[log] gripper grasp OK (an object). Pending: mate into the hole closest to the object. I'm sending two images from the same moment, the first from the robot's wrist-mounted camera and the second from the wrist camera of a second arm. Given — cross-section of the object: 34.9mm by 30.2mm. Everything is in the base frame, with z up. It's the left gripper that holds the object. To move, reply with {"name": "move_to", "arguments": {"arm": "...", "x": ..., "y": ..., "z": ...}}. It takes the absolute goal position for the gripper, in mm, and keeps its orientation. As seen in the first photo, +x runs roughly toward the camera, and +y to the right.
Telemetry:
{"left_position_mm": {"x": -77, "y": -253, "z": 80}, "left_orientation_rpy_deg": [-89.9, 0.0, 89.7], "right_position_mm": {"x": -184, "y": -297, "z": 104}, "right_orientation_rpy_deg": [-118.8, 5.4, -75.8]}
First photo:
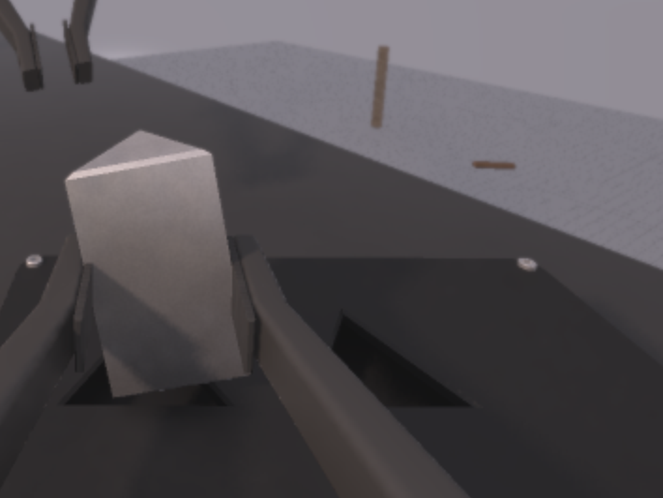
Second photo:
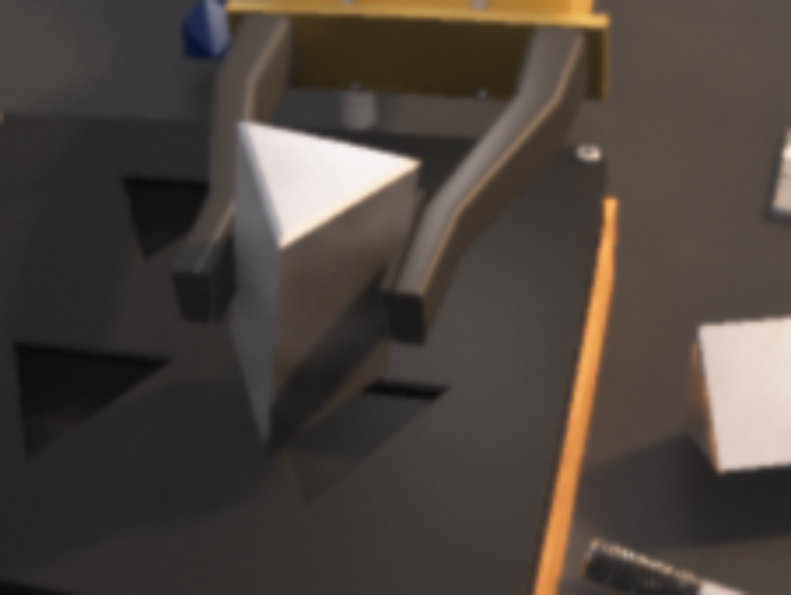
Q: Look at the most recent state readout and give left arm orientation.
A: [-89.9, 0.0, 89.7]
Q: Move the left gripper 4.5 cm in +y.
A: {"name": "move_to", "arguments": {"arm": "left", "x": -77, "y": -208, "z": 80}}
